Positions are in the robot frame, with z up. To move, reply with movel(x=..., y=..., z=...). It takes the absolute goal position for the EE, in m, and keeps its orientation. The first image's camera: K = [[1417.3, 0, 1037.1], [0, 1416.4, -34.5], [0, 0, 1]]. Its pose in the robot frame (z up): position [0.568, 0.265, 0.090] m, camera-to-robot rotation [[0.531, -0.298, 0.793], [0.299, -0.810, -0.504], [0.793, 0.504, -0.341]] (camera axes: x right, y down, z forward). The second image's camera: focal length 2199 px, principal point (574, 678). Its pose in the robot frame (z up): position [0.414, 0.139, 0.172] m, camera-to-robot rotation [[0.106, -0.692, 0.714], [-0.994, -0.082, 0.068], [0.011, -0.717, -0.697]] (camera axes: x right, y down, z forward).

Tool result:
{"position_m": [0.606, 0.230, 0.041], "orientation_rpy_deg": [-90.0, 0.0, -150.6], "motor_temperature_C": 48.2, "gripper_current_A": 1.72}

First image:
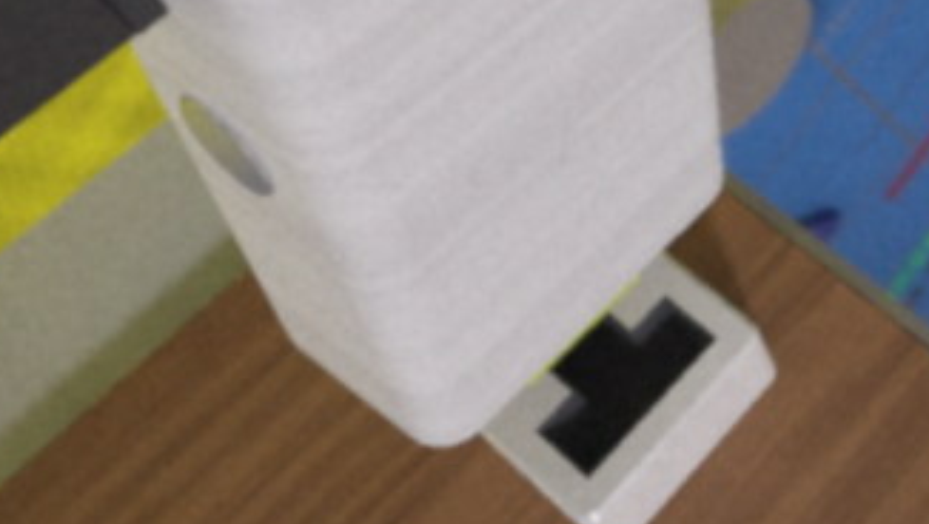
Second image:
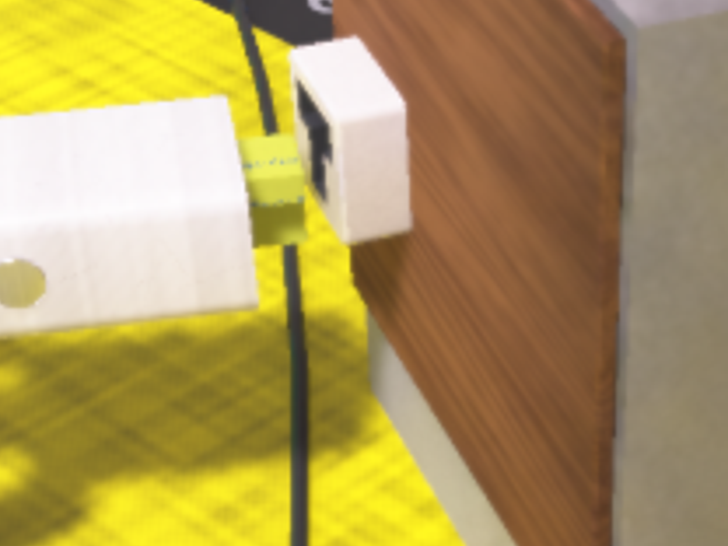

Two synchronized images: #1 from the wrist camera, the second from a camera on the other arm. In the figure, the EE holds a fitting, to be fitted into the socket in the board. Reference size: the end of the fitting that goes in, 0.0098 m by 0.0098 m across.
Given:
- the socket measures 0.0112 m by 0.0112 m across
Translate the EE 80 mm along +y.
movel(x=0.606, y=0.310, z=0.041)
